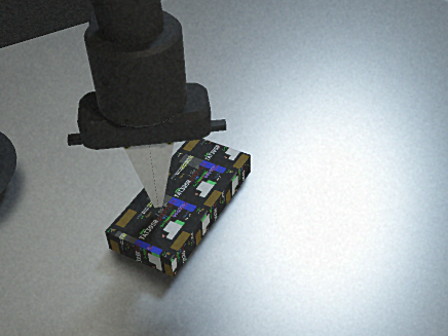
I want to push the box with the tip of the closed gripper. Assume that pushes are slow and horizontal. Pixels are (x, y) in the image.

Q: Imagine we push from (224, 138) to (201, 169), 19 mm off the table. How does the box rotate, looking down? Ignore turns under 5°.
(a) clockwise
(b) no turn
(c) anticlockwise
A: b
